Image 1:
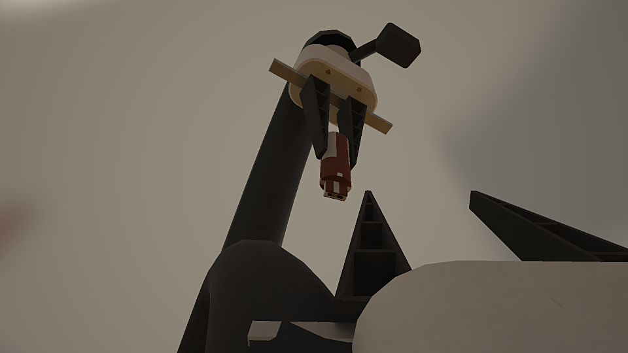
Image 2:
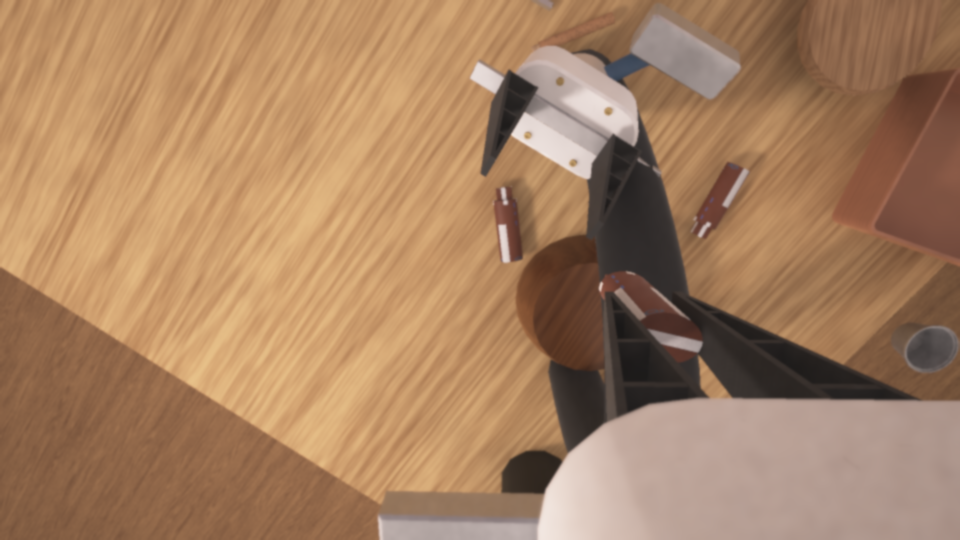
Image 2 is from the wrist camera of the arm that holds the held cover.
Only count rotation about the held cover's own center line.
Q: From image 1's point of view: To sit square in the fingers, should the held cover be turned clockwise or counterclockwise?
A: Clockwise
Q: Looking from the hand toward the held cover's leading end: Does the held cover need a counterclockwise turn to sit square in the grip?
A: Yes
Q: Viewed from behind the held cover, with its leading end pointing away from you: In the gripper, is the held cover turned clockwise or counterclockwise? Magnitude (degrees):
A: 13.5 degrees clockwise
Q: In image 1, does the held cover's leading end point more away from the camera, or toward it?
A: Toward
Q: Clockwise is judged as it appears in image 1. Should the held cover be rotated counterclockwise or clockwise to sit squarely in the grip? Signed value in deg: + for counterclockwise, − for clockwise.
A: -13.5
